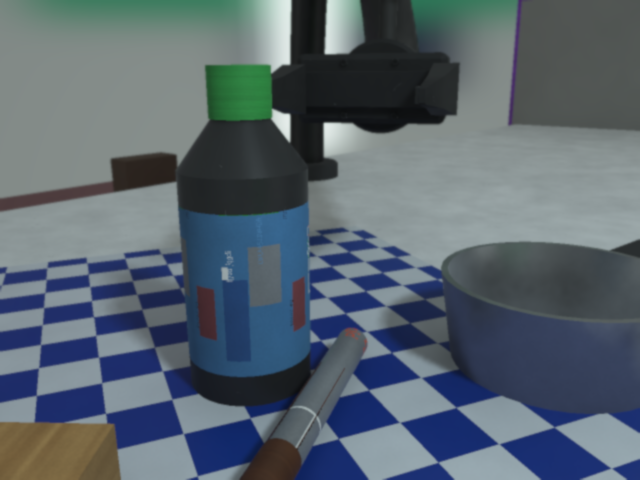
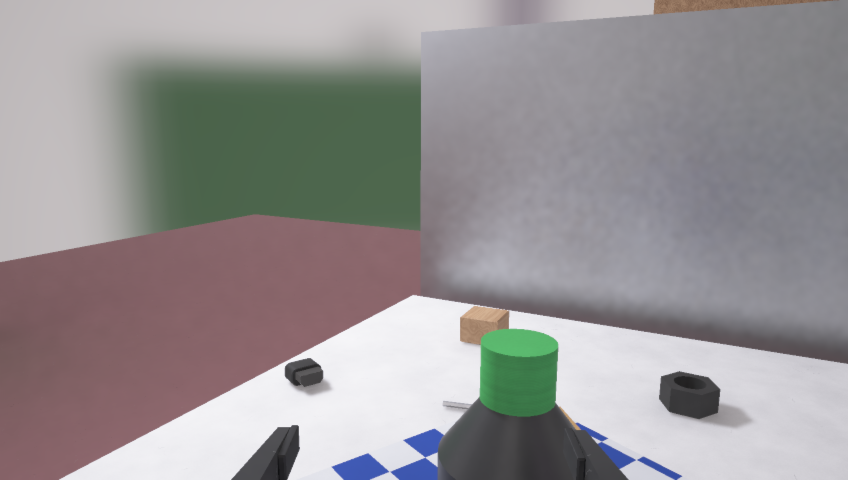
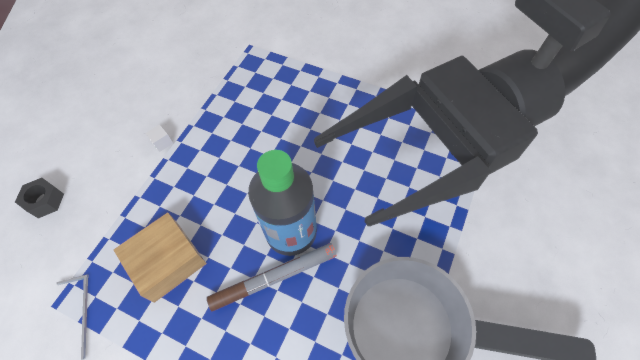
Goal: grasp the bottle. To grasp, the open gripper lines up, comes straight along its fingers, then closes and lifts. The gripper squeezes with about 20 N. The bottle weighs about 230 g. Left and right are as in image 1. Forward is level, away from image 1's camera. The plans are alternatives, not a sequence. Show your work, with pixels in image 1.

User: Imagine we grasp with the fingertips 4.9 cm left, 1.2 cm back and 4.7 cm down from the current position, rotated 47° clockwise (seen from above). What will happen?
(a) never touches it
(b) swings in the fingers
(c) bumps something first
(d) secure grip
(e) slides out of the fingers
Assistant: Open fingertips: (208, 184) and (267, 212)
Their height above the table: 8.5 cm
Way in: a finger hits the bottle at (307, 200).
Answer: c

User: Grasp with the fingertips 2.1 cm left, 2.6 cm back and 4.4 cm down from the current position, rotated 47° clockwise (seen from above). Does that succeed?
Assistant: Open fingertips: (256, 182) and (332, 212)
Their height above the table: 8.9 cm
Way in: clear.
The fingers overlap it by 0.8 cm from their tips.
They meet a corner or a slope.
That's too steep for friction to hold.
Answer: No

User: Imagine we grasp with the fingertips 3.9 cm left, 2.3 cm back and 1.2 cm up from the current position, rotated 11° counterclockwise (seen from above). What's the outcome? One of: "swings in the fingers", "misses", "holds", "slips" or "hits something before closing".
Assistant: Open fingertips: (160, 71) and (335, 70)
Their height above the table: 14.5 cm
Way in: clear.
The fingers overlap it by 0.3 cm from their tips.
They meet a corner or a slope.
That's too steep for friction to hold.
Answer: slips
